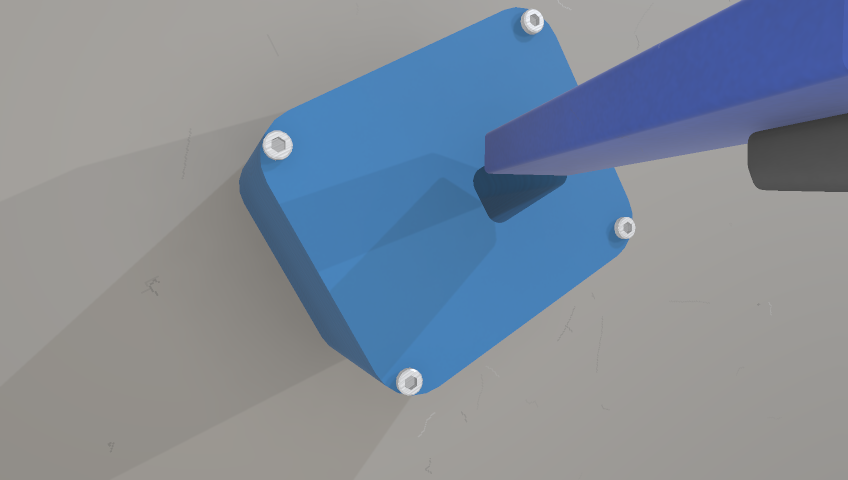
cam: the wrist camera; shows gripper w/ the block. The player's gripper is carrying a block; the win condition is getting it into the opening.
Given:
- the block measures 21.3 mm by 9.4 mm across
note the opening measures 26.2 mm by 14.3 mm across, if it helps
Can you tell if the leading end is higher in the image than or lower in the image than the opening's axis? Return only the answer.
higher

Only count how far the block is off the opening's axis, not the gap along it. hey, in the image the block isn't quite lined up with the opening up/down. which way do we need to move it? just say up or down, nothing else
down

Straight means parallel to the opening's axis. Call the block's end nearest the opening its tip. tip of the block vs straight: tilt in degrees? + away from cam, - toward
+13°

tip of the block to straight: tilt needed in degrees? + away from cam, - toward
-13°

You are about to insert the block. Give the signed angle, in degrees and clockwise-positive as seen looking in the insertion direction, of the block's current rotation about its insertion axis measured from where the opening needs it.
+29°

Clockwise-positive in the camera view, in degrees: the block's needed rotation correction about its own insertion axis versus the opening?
-29°

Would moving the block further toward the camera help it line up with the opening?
No

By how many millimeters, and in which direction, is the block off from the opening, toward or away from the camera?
2 mm toward the camera

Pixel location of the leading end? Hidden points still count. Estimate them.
(528, 154)

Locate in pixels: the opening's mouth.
(522, 177)

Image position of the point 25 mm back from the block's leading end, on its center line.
(578, 138)

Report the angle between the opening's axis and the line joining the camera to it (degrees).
34

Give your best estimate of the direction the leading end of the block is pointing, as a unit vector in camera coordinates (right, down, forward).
[-0.17, -0.04, 0.98]

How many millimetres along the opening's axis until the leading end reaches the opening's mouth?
8 mm

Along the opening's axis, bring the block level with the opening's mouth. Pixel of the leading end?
(510, 159)

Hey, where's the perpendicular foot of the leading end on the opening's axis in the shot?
(540, 173)

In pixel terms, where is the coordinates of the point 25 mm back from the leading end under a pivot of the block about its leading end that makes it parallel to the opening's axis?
(603, 133)
